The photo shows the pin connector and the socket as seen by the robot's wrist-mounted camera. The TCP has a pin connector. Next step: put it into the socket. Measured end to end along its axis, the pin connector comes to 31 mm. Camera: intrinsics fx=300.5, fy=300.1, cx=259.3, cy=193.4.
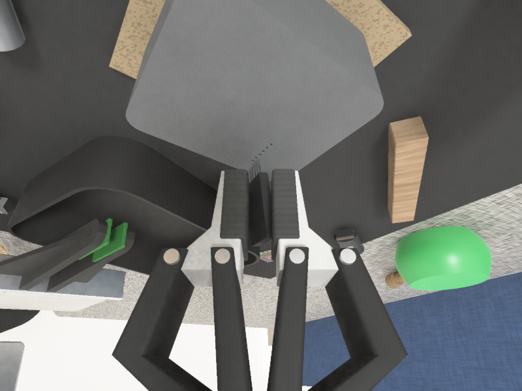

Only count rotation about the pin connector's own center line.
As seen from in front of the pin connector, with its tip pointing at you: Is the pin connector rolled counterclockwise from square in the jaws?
yes
